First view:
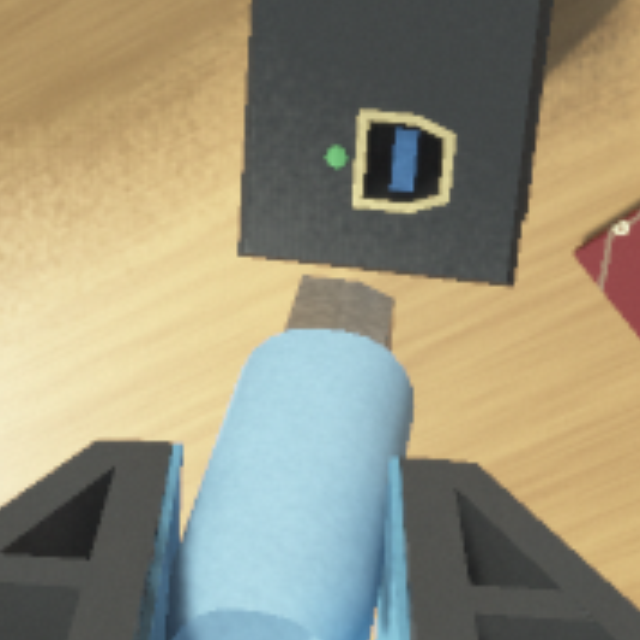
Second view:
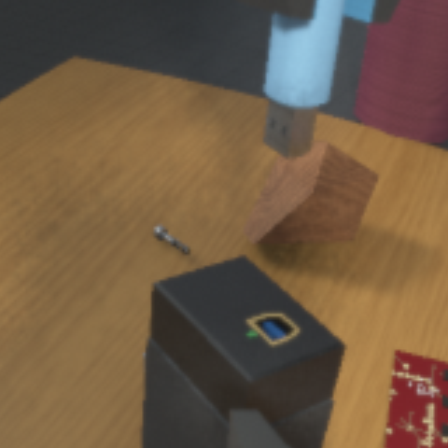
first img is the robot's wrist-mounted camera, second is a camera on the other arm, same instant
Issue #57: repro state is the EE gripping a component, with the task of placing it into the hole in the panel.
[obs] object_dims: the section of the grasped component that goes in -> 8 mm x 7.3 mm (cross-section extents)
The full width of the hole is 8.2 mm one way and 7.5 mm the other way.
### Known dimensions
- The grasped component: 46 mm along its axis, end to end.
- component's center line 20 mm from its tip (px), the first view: (311,452)
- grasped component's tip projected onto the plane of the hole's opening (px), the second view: (262,318)
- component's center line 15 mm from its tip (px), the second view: (298,82)
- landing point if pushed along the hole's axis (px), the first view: (400,122)
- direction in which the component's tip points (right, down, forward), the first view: [0.18, -0.46, 0.87]
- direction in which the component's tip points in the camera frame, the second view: [-0.05, 0.69, 0.72]
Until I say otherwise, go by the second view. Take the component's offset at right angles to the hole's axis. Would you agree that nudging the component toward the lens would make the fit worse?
No
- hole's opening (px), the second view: (275,327)
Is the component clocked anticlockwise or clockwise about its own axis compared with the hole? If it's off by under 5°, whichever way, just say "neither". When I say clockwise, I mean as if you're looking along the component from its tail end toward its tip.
neither
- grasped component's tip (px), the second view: (288,148)
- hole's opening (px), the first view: (403,163)
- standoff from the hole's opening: 4.5 cm
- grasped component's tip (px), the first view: (346,324)
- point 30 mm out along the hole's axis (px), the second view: (294,217)
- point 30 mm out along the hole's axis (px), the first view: (370,294)
